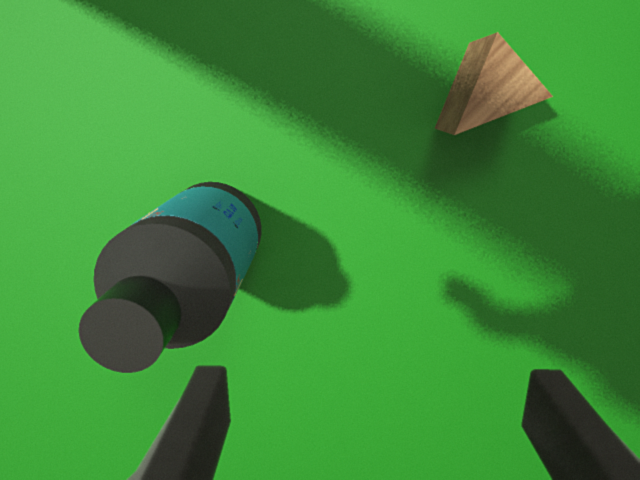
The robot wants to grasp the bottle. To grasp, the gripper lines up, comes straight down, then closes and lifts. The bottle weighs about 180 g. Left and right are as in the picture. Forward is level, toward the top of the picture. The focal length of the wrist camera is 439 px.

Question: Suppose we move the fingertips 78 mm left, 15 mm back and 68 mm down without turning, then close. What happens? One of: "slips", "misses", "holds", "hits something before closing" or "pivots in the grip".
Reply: holds

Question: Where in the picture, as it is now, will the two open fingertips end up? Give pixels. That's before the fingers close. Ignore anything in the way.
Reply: [64, 306] and [230, 307]

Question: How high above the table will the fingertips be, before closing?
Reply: 103 mm
